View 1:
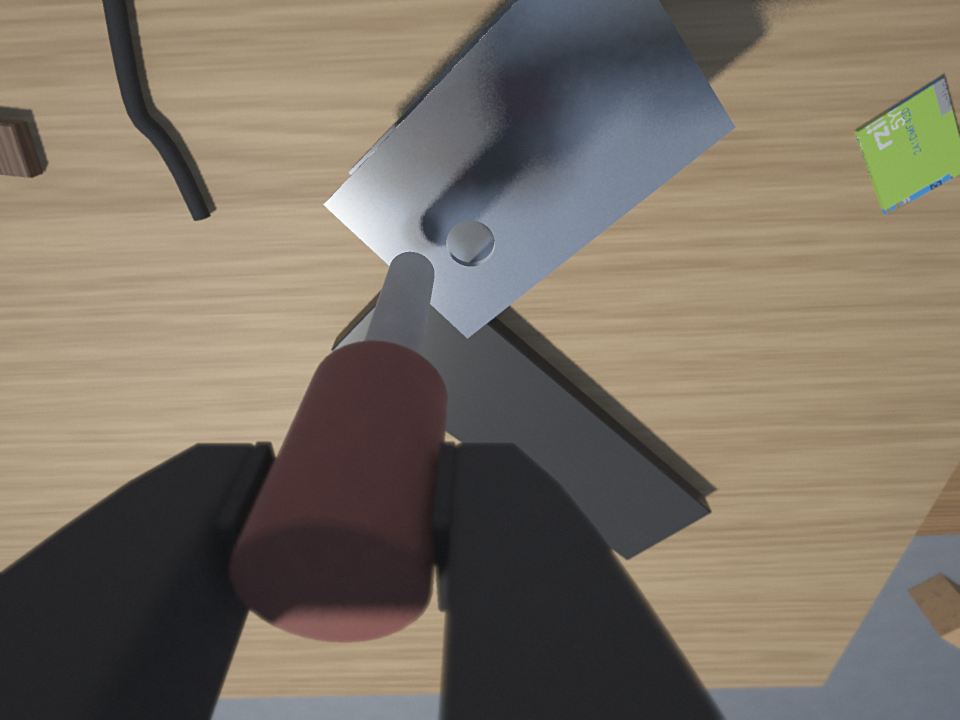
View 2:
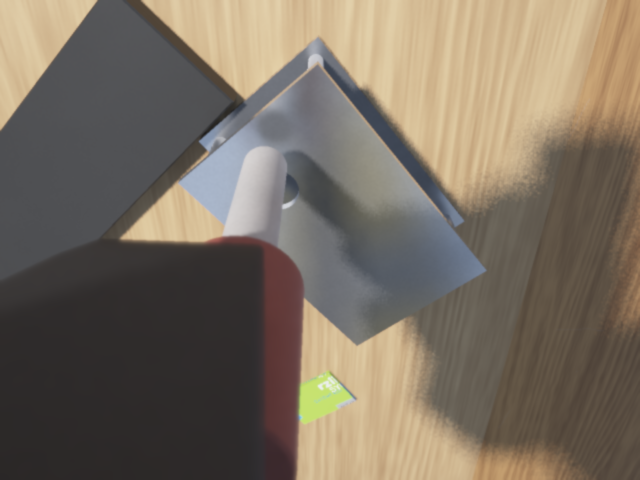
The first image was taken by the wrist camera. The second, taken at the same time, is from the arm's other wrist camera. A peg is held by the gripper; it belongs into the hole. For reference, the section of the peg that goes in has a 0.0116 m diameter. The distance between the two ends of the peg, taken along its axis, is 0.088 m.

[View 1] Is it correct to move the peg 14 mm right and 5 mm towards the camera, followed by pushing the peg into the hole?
Yes. It's already straight, so go ahead.
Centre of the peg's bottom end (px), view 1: [411, 273]
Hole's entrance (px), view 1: [470, 244]
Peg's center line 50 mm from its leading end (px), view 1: [381, 392]
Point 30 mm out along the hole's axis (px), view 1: [468, 293]
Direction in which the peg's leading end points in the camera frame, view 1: [0.00, -0.55, 0.84]
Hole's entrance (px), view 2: [277, 190]
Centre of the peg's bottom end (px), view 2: [265, 166]
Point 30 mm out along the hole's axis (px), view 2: [269, 245]
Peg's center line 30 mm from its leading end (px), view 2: [253, 226]
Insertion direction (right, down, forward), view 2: [0.00, -0.55, 0.84]
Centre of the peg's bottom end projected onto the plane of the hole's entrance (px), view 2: [269, 145]
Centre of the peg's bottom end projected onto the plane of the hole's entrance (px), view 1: [417, 251]
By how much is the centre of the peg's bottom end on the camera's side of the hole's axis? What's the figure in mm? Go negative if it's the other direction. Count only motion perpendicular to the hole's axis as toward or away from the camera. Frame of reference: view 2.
14
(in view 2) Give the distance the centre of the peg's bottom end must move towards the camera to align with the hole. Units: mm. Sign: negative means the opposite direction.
-14
